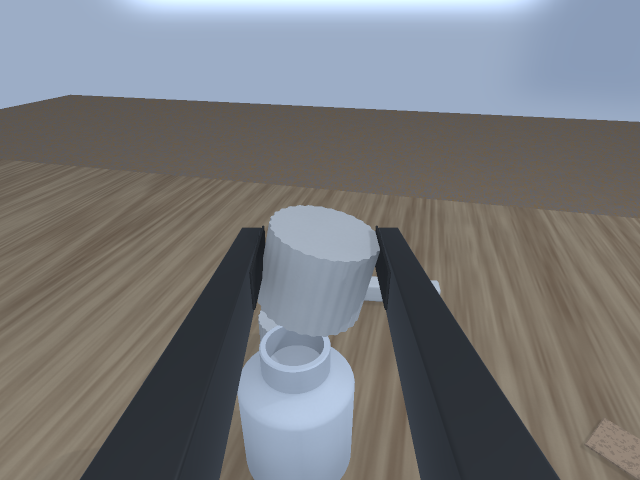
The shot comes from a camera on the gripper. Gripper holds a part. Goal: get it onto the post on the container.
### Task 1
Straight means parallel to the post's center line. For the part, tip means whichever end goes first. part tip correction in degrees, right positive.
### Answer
12

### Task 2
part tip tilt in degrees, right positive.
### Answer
-12

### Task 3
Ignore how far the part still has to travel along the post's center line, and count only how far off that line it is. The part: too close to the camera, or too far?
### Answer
Too close

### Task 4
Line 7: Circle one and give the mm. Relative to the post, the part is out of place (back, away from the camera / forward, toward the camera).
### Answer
Forward, toward the camera, 14.4 mm

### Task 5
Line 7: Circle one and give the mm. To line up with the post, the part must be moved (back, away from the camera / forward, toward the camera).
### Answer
Back, away from the camera, 14.4 mm

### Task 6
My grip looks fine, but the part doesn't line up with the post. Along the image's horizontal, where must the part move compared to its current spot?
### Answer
To the left of it.
